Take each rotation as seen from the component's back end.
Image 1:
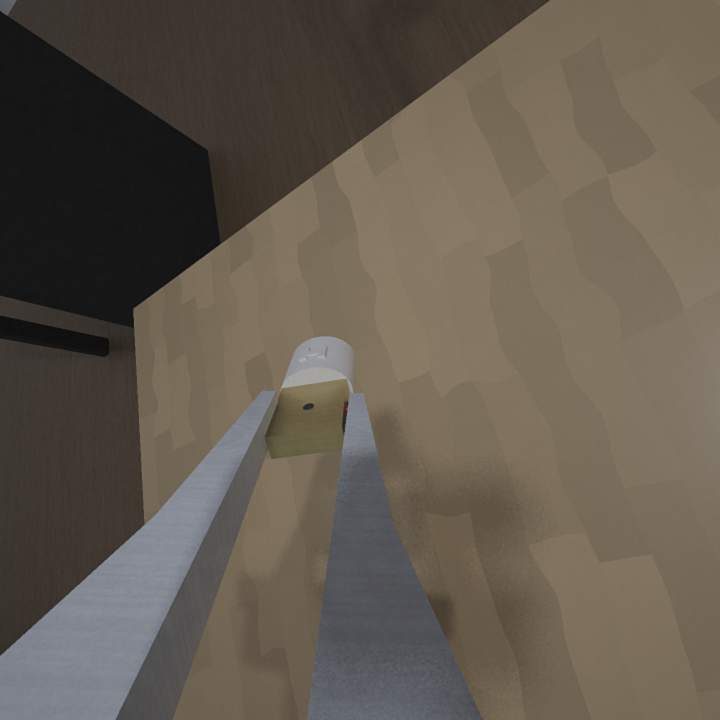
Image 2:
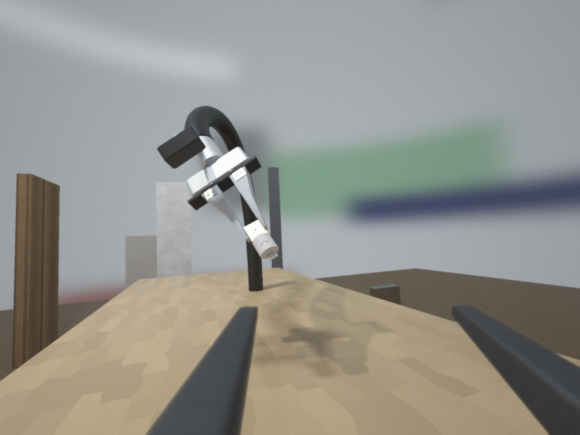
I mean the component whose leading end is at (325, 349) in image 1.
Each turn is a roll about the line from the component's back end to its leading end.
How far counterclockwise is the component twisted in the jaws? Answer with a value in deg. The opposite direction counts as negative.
11
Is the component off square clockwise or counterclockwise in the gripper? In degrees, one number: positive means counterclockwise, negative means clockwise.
11
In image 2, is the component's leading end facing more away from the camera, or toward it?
toward
